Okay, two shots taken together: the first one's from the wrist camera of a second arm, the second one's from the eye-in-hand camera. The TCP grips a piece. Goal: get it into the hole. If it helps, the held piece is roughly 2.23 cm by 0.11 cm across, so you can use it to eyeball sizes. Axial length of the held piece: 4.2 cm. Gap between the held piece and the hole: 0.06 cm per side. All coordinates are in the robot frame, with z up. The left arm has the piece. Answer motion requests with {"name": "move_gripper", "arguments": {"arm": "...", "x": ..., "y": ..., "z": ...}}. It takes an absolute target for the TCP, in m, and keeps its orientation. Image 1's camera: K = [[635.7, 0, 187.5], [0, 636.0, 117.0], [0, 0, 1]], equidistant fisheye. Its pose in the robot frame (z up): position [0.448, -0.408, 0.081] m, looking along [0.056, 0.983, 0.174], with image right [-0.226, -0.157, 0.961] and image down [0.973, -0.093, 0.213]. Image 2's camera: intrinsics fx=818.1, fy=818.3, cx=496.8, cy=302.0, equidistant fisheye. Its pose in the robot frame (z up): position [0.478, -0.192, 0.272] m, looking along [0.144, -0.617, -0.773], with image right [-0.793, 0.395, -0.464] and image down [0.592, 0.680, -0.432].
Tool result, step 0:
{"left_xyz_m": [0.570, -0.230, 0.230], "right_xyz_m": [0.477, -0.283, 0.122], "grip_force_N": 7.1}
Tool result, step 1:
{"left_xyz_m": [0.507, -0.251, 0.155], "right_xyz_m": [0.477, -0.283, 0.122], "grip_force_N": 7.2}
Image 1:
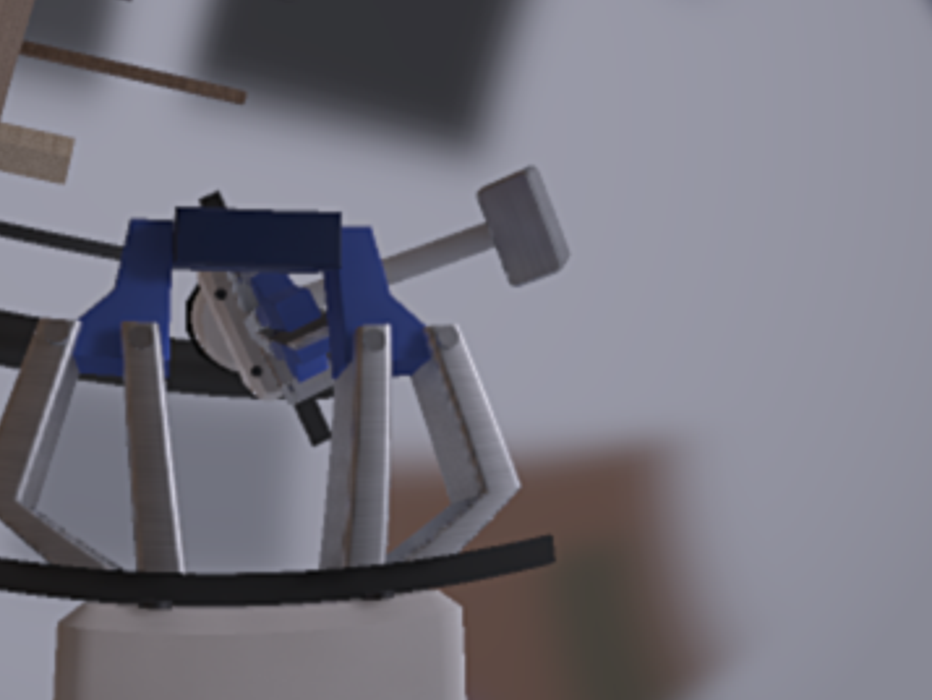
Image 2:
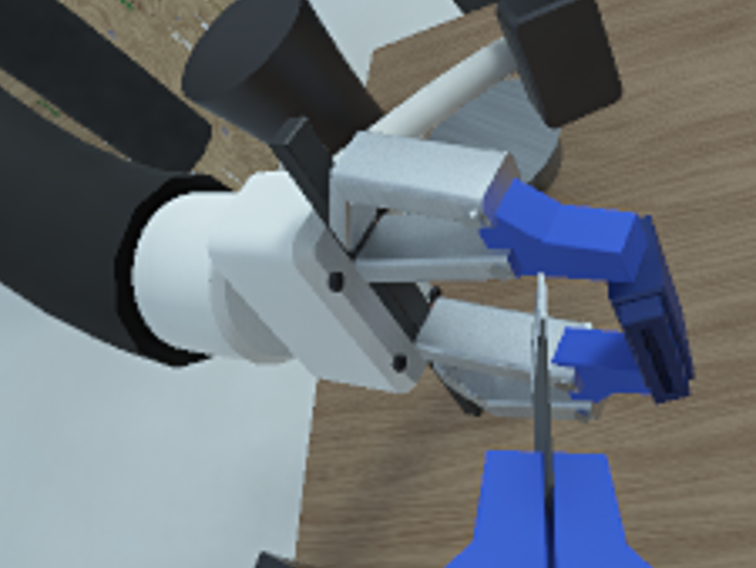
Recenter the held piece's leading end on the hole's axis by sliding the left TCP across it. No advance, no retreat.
{"name": "move_gripper", "arguments": {"arm": "left", "x": 0.494, "y": -0.241, "z": 0.130}}
